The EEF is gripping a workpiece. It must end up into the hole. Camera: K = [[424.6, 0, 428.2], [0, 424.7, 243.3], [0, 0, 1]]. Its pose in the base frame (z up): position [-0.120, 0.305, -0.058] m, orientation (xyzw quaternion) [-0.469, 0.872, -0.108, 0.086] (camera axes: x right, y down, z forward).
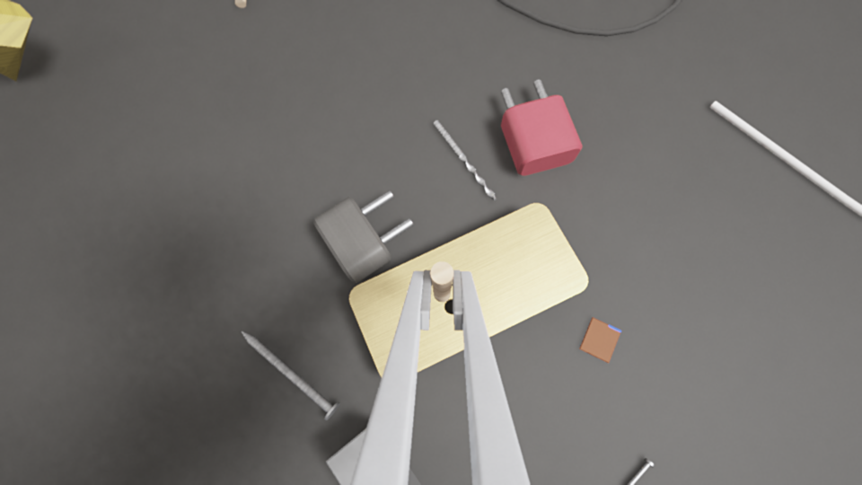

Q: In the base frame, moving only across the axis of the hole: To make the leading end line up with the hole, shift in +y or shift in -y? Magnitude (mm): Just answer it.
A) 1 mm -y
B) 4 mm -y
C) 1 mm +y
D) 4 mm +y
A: B

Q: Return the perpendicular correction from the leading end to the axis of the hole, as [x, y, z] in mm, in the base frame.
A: [-1.8, -3.6, 0.0]

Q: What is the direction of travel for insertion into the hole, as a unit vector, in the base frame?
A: [0.00, 0.00, -1.00]

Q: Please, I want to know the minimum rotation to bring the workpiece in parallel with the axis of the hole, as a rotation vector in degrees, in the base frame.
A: [-1, 1, 0]

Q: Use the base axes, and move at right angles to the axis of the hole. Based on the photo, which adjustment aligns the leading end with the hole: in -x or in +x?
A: -x

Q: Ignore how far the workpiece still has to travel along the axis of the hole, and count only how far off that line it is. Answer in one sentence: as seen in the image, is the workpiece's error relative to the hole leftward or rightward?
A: Its error is leftward.

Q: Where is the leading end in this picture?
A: (441, 293)

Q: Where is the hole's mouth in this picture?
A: (452, 306)

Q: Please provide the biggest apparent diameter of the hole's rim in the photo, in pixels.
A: 16

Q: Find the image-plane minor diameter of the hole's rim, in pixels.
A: 16

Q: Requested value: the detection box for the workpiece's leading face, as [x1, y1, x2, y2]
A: [433, 285, 450, 302]

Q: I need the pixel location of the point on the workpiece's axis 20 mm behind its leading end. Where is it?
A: (442, 284)

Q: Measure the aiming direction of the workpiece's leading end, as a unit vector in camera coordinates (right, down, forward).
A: [0.03, 0.26, 0.97]

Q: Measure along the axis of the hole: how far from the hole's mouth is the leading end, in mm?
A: Can't tell exactly when looking along the axis: roughly 34 to 56 mm. A look from the side would settle it.

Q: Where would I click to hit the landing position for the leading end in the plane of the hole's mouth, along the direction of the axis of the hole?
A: (443, 307)

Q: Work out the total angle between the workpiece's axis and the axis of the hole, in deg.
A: 1
